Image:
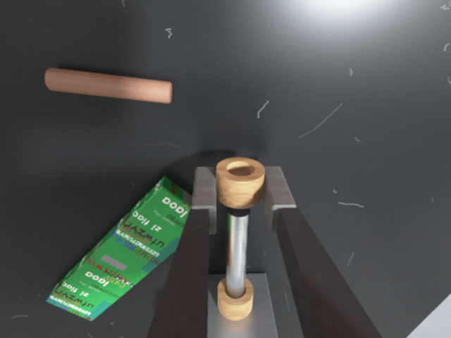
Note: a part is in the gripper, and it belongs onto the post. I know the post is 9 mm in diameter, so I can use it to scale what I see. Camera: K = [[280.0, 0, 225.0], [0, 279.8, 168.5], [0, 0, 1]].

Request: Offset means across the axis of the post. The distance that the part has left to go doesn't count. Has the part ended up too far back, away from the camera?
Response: No
